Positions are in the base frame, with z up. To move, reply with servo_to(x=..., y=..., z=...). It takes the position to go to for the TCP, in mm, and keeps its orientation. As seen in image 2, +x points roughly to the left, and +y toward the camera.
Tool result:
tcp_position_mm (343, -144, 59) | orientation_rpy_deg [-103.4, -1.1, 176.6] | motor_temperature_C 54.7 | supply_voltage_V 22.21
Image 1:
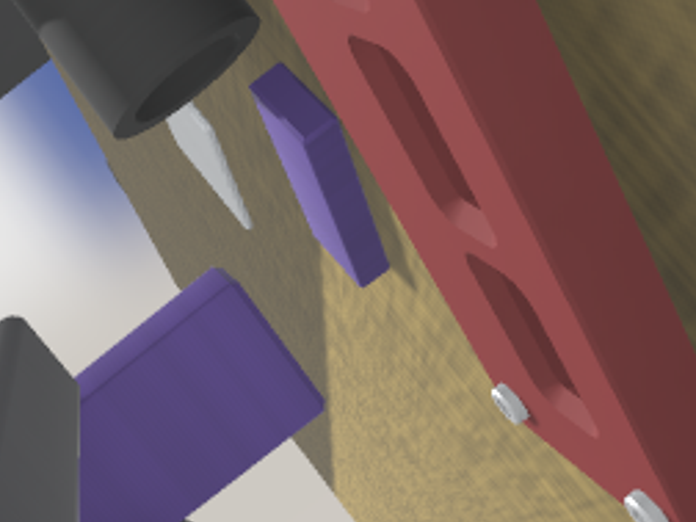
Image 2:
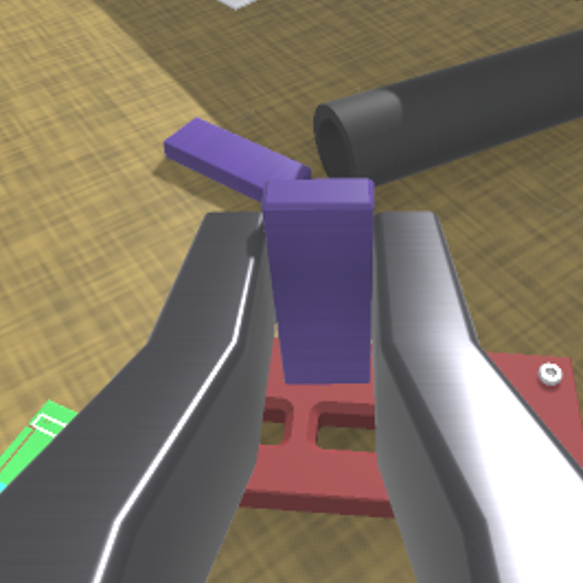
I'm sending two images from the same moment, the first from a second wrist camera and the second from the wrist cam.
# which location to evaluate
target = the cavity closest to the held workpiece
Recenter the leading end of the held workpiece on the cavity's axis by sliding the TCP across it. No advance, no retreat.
servo_to(x=337, y=-143, z=59)
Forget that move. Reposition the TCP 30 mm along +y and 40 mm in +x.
servo_to(x=383, y=-114, z=59)
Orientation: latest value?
[-103.4, -1.1, 176.6]
